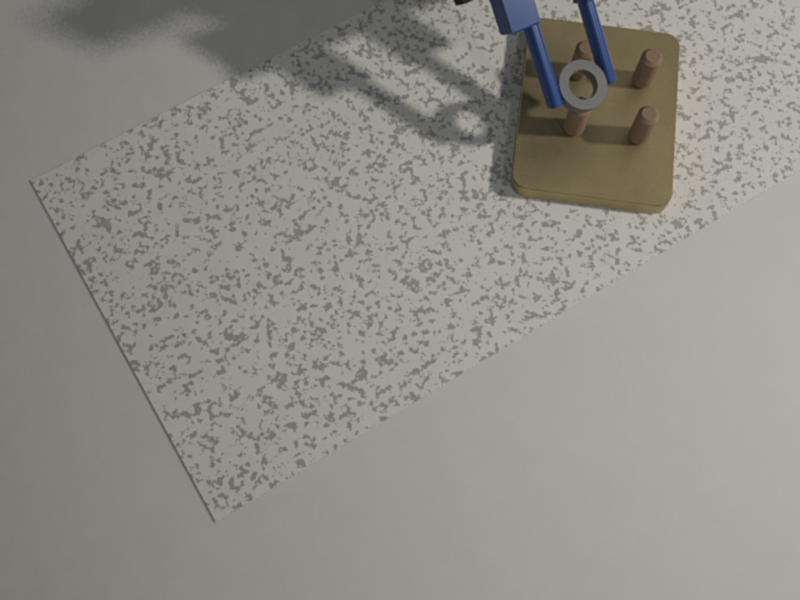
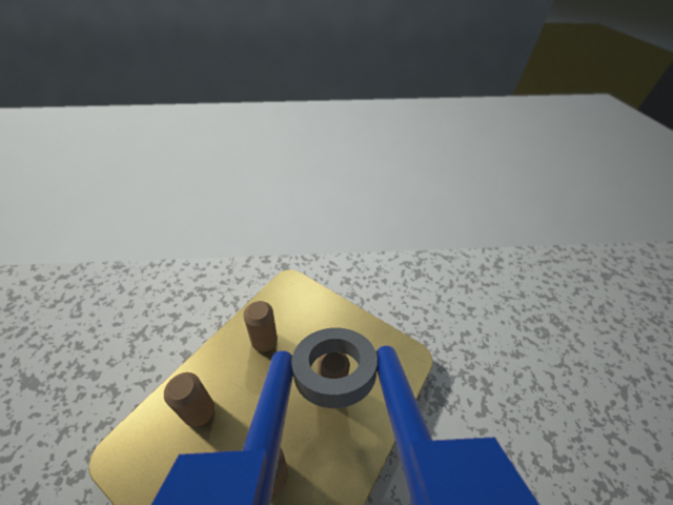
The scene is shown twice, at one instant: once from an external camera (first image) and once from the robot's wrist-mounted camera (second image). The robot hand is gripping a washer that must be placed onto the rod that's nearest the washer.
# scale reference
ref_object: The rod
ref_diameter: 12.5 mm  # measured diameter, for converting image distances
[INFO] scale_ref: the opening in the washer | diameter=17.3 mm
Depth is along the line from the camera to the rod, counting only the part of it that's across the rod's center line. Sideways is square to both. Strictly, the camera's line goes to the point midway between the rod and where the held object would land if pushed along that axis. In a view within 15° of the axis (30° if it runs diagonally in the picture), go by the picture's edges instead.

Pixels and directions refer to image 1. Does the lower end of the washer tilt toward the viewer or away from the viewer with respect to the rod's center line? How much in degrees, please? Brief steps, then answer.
Lower end at (578, 88)
10 mm back along its center line: (585, 82)
If it were straight, that would be at (581, 78)
The difference has a component of 2.3 px toward the viewer
At about 1.55 px/mm, that's 2.3 / 1.55 = 1.5 mm
Its back end leans asin(1.5 / 10) = 9° that way, so its lower end points away from the viewer
So: Away, 9 deg
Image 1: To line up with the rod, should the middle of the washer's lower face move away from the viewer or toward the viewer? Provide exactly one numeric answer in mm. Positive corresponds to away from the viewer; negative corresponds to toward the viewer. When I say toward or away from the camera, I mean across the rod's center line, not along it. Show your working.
Image 1: lower end at (578, 88), rod at (581, 104)
Image 2: lower end at (335, 371), rod at (334, 362)
Let g be the gap along the axis, d the offset away from image 1's camera, and s the offset to the right in image 1
s ≈ -4.9 mm
In image 1 it looks 8.0 mm out along the axis: 0.54 g + 0.84 d + 0.01 s = 8.0
In image 2 it looks -3.0 mm out along the axis: 0.41 g - 0.69 d + 0.6 s = -3.0
Solving: g = 7.7 mm, d = 4.6 mm
So: -4.6
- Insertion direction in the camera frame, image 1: [-0.01, 0.33, 0.94]
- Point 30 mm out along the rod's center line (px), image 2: (338, 320)
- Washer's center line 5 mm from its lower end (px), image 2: (334, 361)
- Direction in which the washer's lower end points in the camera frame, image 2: [0.03, 0.86, 0.50]
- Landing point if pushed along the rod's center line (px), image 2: (334, 380)
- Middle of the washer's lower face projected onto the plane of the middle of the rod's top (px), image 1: (575, 95)
